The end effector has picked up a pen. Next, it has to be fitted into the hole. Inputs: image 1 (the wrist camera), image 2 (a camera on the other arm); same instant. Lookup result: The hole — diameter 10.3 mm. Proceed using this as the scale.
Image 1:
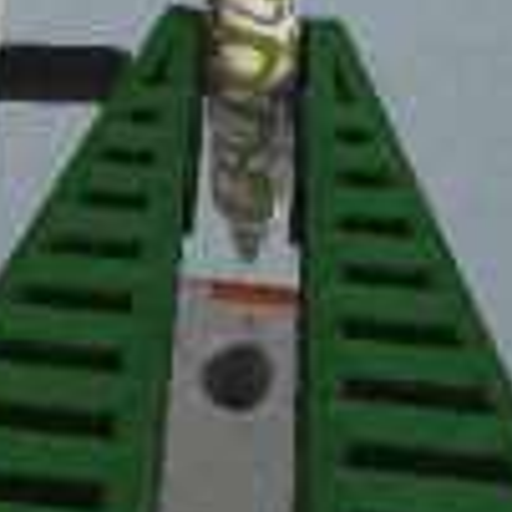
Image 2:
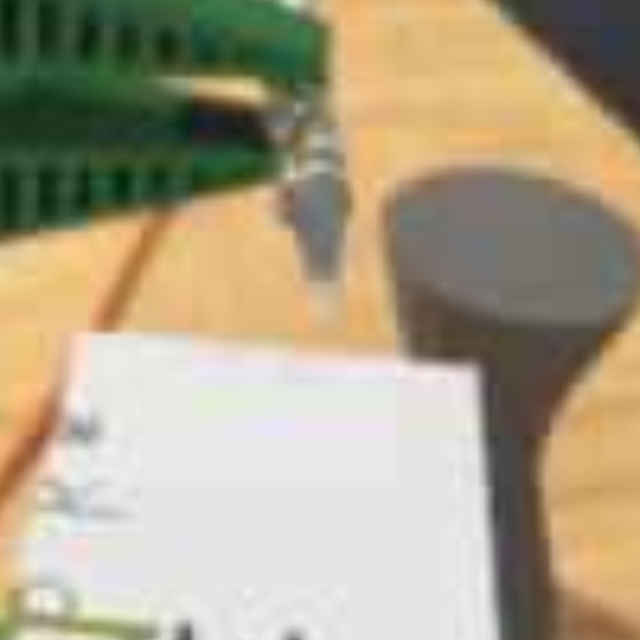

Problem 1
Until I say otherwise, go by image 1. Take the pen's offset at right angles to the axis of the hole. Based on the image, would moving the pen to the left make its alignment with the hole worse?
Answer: No

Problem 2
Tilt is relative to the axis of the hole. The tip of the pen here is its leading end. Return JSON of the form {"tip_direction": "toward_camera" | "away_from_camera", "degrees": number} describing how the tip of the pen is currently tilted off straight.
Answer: {"tip_direction": "away_from_camera", "degrees": 7}

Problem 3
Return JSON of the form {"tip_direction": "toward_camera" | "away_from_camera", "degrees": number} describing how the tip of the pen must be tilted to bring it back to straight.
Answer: {"tip_direction": "toward_camera", "degrees": 7}

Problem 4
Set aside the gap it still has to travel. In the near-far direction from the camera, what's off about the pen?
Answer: It's too far from the camera.

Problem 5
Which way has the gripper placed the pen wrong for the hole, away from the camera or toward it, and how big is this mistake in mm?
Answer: Away from the camera, 1 mm.

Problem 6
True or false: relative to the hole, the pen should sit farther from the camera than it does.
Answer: False
